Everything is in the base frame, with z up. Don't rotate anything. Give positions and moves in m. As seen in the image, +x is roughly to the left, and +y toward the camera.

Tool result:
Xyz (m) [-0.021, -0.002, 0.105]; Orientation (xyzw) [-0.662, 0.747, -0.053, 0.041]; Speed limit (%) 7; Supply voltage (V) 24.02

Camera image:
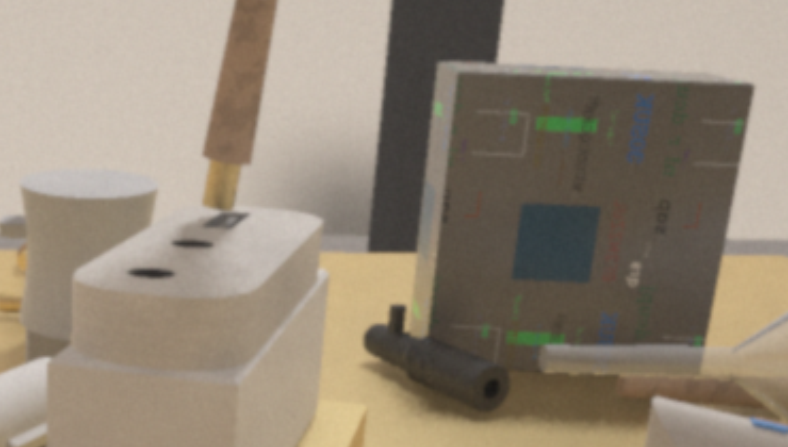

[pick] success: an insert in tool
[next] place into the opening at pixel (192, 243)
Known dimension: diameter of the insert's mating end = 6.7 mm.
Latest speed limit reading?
7%
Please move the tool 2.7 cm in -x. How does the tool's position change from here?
[-0.027, 0.000, 0.000]
